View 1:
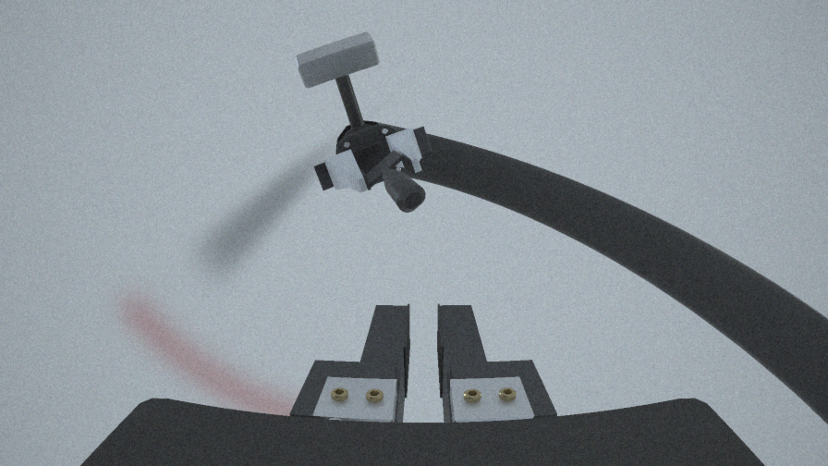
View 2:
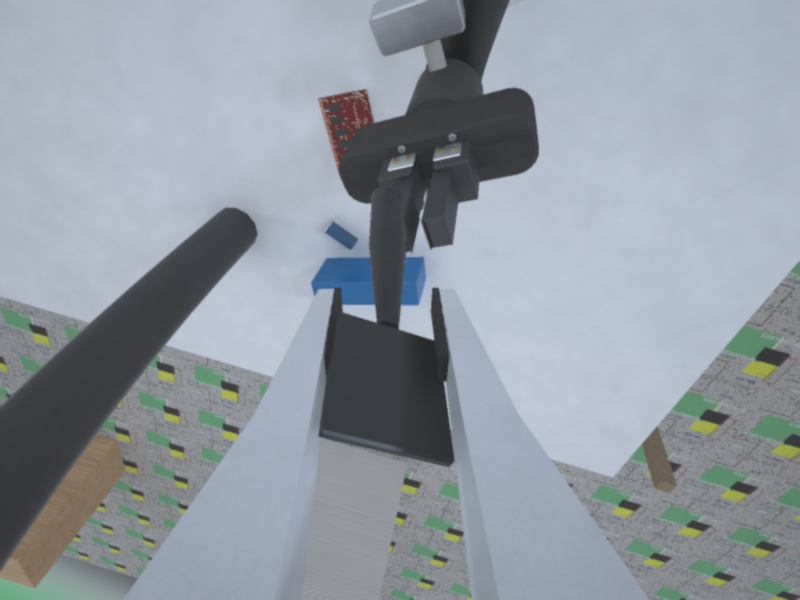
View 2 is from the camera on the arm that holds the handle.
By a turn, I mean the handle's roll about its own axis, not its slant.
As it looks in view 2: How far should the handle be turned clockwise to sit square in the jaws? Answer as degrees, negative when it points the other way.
-22

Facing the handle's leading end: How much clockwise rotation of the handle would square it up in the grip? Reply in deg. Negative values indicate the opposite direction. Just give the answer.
+22

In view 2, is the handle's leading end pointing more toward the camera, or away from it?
away
